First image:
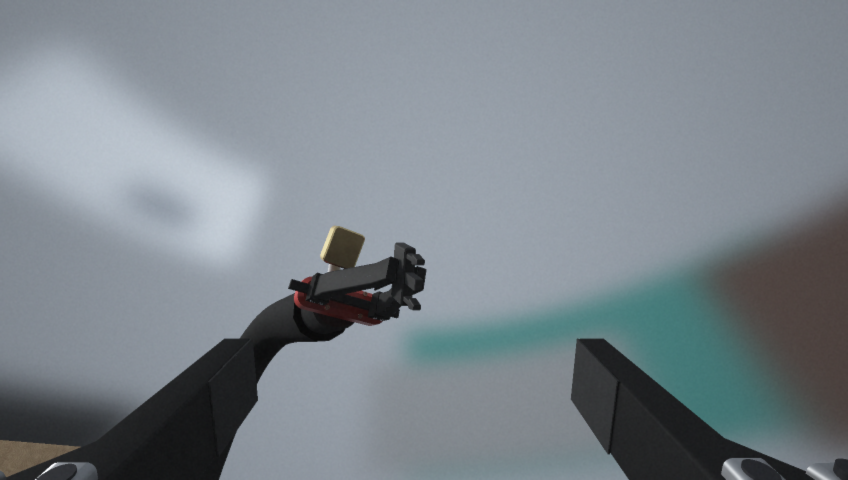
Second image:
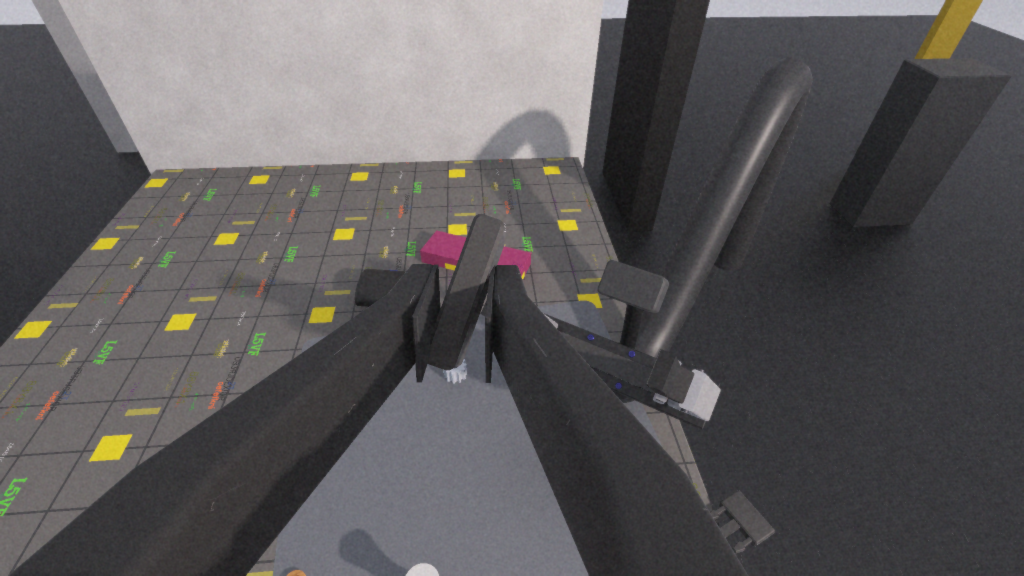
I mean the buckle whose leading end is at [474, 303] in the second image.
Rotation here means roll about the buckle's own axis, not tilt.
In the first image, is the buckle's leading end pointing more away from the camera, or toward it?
toward

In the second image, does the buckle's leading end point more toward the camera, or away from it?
away

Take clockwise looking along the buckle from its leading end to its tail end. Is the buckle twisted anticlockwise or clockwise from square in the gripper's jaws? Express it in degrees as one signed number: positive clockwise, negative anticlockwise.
-19
